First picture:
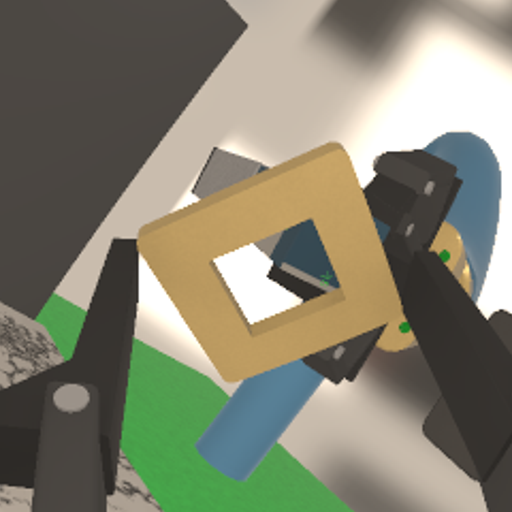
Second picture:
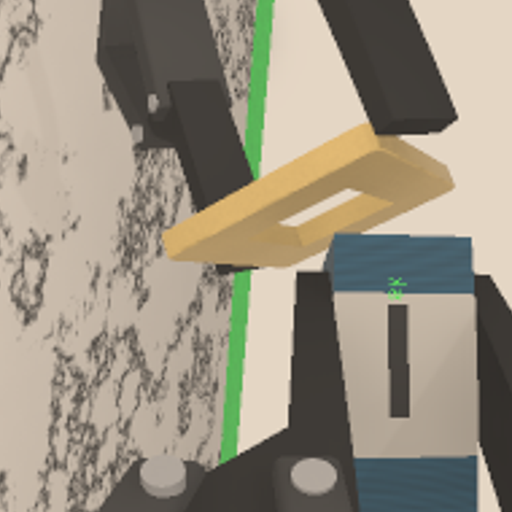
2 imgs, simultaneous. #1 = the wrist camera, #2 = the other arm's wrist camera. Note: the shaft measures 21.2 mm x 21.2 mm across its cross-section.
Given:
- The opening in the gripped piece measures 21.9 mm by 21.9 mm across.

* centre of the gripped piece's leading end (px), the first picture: [277, 269]
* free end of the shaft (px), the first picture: [337, 247]
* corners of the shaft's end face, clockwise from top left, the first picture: [323, 187], [390, 227], [349, 302], [280, 268]
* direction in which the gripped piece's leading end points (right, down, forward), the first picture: [0.00, -0.50, 0.87]
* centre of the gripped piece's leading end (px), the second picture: [323, 220]
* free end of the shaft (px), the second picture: [391, 253]
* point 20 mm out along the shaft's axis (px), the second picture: [387, 141]
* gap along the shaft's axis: 10 mm
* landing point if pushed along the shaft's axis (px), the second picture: [323, 274]
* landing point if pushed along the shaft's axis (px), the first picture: [263, 256]
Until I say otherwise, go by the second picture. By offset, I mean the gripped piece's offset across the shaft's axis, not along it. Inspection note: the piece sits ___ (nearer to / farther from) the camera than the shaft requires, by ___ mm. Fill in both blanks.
Farther from, 14 mm
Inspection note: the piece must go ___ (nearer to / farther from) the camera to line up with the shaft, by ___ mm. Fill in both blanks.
Nearer to, 14 mm
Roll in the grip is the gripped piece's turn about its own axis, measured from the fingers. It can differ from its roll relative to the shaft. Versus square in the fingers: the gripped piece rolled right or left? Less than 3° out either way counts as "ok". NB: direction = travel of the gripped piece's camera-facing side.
right
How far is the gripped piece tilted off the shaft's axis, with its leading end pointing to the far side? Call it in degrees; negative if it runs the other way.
3
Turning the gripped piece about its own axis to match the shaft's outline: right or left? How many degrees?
34° right
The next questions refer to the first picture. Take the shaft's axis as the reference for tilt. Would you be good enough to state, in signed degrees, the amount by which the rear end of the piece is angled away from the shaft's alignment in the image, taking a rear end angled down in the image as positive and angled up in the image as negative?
+17°
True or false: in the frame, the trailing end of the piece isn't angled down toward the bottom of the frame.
False
